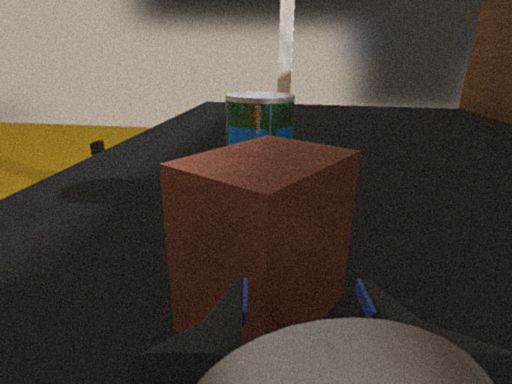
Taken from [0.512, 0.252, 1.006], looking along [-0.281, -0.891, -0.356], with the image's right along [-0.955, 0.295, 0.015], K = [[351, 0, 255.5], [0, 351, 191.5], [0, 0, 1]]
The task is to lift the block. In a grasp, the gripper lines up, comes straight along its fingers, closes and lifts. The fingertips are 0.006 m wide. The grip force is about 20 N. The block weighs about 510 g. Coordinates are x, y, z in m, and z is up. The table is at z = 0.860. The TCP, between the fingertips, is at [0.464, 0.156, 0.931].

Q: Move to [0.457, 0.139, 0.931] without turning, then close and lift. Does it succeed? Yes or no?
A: No
